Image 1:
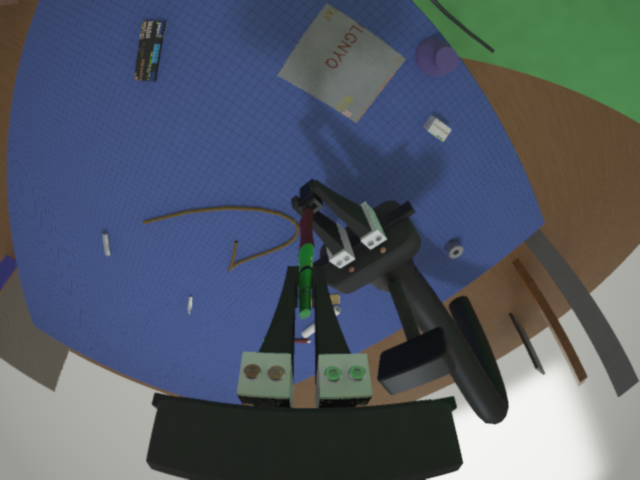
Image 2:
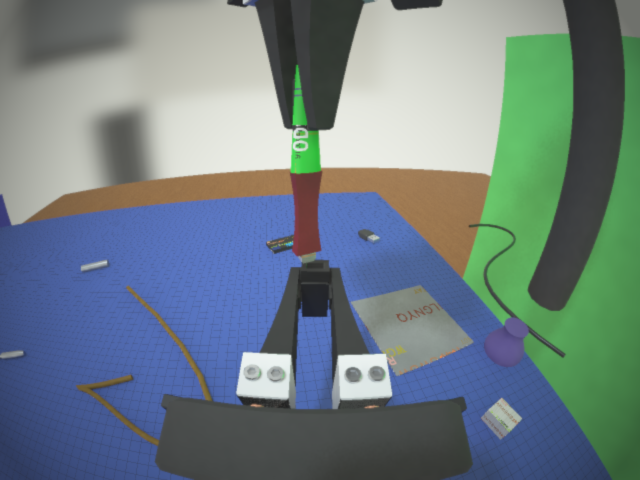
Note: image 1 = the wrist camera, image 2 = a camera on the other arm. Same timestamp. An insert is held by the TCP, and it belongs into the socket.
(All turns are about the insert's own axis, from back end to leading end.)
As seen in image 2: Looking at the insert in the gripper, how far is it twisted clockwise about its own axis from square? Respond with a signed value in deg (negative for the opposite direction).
20
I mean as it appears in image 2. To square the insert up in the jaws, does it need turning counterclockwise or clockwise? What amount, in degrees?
20° counterclockwise
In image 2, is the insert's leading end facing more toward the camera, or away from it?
away
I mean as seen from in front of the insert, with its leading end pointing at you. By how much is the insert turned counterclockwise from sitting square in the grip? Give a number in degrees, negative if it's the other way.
20
